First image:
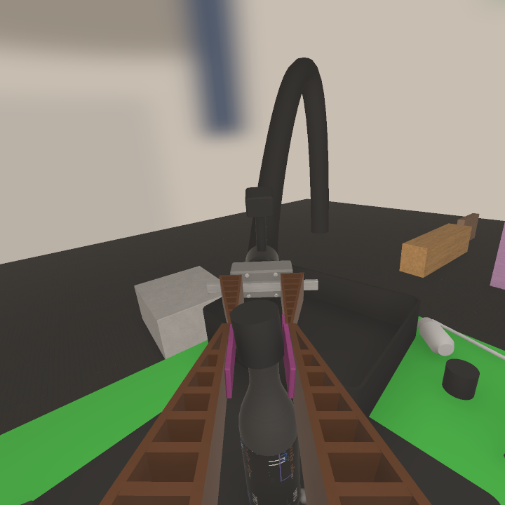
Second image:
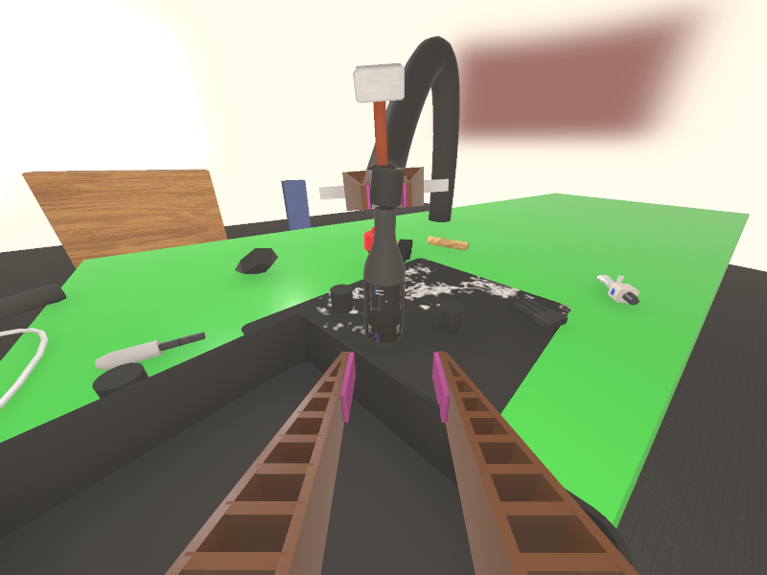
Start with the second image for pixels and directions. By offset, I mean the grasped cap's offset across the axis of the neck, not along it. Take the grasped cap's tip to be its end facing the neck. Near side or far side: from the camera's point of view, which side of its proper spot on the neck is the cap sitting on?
Far side

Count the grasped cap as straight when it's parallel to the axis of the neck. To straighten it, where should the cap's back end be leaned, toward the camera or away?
It should be leaned away from the camera.

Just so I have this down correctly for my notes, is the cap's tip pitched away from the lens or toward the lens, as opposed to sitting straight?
Away

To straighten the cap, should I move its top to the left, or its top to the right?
Top to the left

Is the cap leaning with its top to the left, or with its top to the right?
Top to the right
